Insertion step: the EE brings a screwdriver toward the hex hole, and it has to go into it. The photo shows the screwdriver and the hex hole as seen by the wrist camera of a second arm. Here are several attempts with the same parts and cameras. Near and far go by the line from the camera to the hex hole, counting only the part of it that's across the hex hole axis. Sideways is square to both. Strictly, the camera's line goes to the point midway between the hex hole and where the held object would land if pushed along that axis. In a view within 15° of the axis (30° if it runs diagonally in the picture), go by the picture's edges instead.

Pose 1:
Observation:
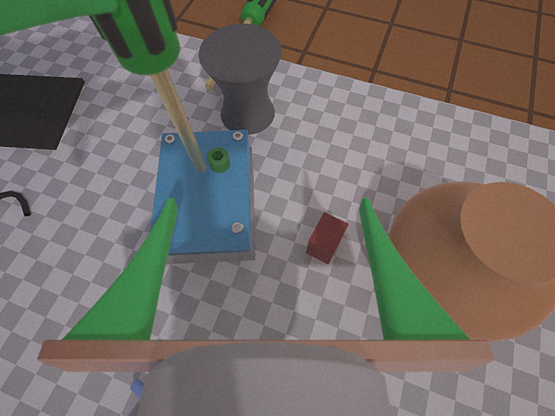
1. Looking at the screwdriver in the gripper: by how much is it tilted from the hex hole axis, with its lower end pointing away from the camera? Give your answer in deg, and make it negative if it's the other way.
6
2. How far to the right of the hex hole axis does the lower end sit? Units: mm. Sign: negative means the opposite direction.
-10
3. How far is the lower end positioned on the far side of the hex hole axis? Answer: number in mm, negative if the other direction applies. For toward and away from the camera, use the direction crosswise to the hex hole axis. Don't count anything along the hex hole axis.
-5
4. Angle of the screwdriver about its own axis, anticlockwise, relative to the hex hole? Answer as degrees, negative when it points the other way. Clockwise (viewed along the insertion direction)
0
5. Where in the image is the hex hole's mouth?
(217, 155)

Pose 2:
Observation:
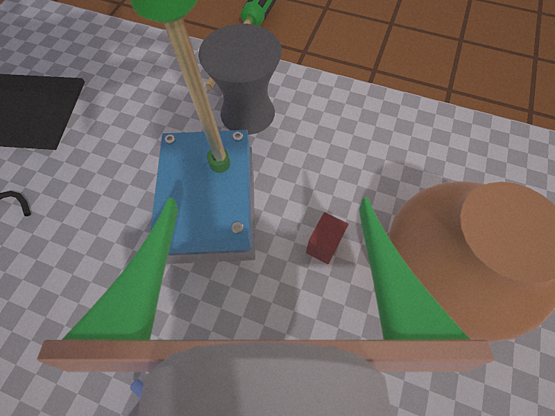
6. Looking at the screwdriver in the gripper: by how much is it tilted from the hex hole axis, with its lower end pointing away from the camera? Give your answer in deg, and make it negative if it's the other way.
1
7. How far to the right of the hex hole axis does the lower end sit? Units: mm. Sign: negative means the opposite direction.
1
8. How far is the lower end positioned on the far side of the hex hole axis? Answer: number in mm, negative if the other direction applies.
-9
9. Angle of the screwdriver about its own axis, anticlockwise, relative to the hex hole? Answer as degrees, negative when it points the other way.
3
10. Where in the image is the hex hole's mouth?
(217, 155)

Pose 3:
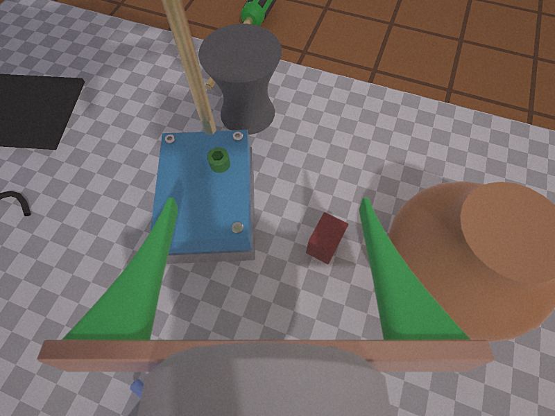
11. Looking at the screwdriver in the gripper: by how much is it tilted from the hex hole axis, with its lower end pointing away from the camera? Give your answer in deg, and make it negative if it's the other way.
0
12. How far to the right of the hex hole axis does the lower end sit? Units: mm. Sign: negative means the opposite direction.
0
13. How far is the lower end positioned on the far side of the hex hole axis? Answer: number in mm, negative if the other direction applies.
0
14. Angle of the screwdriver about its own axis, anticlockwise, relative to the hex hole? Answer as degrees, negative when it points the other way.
0
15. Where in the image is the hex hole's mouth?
(217, 155)

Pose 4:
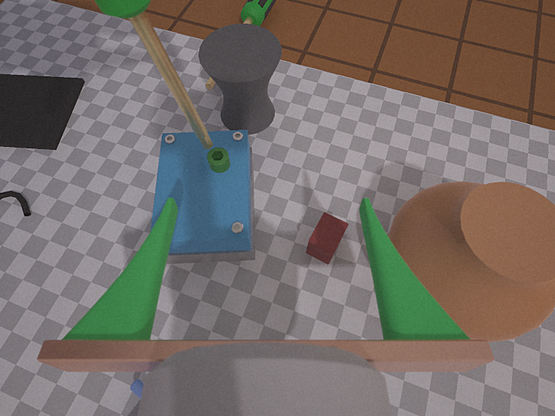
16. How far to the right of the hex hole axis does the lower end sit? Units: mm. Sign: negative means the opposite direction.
-3
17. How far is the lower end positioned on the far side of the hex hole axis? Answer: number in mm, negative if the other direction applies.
6
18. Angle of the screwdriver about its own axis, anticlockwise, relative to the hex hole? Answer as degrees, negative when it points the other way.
-5
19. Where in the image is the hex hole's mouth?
(217, 155)

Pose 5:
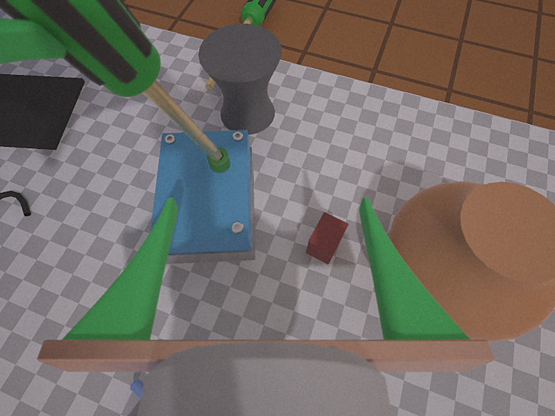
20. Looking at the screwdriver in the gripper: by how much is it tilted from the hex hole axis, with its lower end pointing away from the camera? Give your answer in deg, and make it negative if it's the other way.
12
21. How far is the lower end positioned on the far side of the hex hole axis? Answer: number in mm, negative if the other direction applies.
-1
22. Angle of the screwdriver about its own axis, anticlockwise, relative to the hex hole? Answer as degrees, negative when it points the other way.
-12
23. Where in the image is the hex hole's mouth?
(217, 155)

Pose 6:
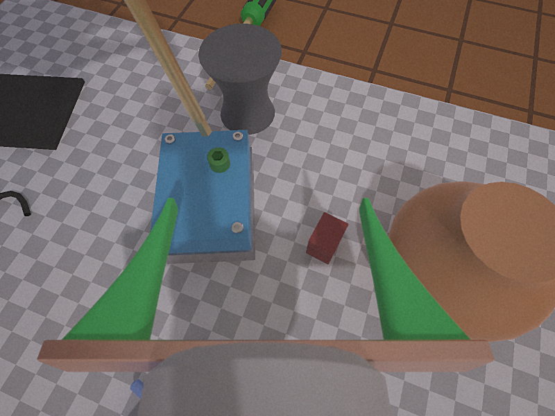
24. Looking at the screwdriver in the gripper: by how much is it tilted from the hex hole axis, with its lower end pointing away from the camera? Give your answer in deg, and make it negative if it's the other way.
-5
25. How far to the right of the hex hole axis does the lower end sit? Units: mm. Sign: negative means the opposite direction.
-2
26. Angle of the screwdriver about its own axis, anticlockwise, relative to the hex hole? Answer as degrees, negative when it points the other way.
-4
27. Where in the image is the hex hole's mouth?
(217, 155)

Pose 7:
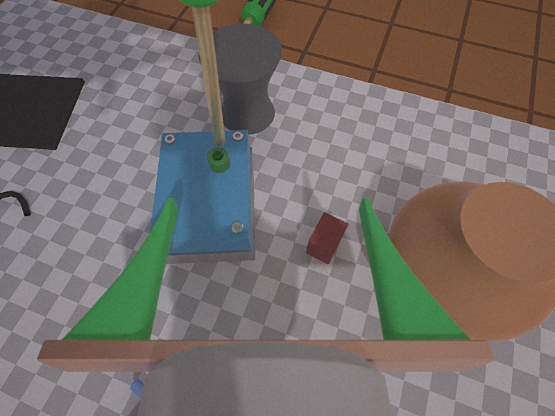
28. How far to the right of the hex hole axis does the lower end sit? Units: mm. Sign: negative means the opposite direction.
3
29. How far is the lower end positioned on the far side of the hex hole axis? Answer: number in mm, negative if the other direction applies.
5
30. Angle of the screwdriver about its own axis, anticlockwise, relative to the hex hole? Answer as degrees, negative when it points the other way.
2
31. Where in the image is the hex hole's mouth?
(217, 155)

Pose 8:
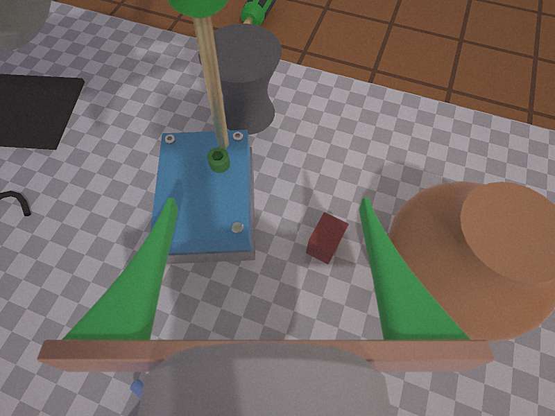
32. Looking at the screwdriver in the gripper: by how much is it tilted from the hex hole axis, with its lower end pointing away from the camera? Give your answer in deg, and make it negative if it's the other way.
3
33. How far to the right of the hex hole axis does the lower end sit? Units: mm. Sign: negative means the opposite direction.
4
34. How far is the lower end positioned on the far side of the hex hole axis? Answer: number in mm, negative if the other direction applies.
2
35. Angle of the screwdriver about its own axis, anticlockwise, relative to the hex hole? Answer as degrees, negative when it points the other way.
-5
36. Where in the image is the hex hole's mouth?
(217, 155)
